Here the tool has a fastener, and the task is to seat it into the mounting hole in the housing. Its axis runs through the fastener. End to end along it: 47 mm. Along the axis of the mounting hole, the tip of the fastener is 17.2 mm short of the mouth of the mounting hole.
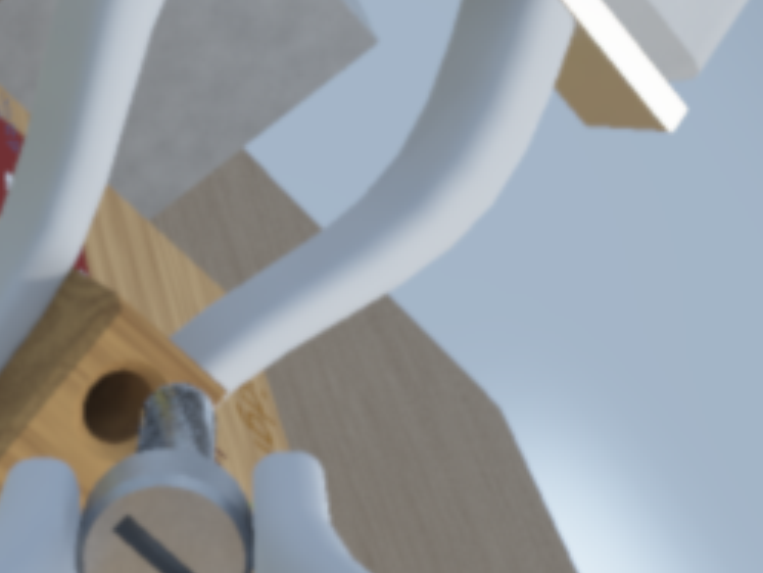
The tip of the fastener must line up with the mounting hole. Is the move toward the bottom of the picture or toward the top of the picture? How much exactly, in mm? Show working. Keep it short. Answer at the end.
Tip at [178, 417], mounting hole at [123, 411]
Gap along the axis ≈ 17.2 mm
Pushed straight in, it lands at [128, 383]
Its miss has a component of 27.3 px toward the top of the picture
Scale that way ≈ 6.83 px/mm
Offset = 27.3 / 6.83 = 4.0 mm
So: 4.0 mm down

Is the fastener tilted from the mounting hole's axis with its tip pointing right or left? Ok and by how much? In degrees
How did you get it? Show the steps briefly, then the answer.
Tip at [178, 417]
30 mm back along its center line: [170, 501]
If it were straight, that would be at [284, 490]
The difference has a component of 104.1 px left
At about 7.94 px/mm, that's 104.1 / 7.94 = 13.1 mm
Its back end leans asin(13.1 / 30) = 26° that way, so its tip points right
So: 26 deg right

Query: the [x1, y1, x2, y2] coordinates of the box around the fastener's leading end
[142, 383, 215, 452]

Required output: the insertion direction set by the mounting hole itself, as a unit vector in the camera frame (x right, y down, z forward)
[-0.45, -0.25, 0.86]

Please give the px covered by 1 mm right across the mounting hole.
6.7

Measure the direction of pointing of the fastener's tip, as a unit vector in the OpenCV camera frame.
[-0.01, -0.28, 0.96]

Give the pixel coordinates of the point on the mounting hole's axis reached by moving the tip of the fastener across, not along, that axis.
[173, 447]
